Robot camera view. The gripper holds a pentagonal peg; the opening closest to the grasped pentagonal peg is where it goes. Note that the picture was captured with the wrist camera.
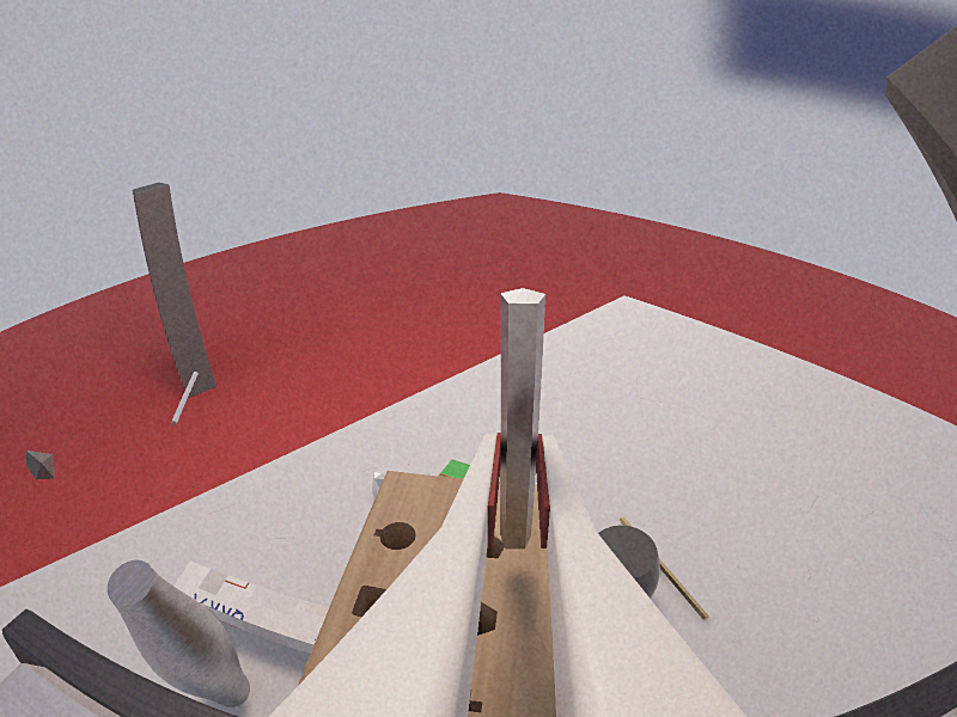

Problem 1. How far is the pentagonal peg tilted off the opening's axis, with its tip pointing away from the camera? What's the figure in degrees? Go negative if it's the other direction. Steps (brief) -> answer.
If it were straight, the pentagonal peg would be seen about 39° from end-on
It's seen about 39° from end-on
Its tail end leans 39 - 39 = 0°
=> 0
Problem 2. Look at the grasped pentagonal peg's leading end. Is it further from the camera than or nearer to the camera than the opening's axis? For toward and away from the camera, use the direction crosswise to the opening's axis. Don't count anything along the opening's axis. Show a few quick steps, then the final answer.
Tip at [515, 538], opening at [489, 546]
Gap along the axis ≈ 9.5 mm
Pushed straight in, it lands at [514, 556]
Its miss has a component of 9.7 px nearer to the camera
Scale that way ≈ 2.4 px/mm
Offset = 9.7 / 2.4 = 4.0 mm
=> Nearer
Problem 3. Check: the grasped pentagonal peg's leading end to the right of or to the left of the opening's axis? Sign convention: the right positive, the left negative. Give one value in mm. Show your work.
Tip at [515, 538], opening at [489, 546]
Gap along the axis ≈ 9.5 mm
Pushed straight in, it lands at [514, 556]
Its miss has a component of 24.9 px to the right
Scale that way ≈ 3.1 px/mm
Offset = 24.9 / 3.1 = 8.0 mm
=> +8.0
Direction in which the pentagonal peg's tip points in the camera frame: [0.01, 0.89, 0.47]
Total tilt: 1 degree
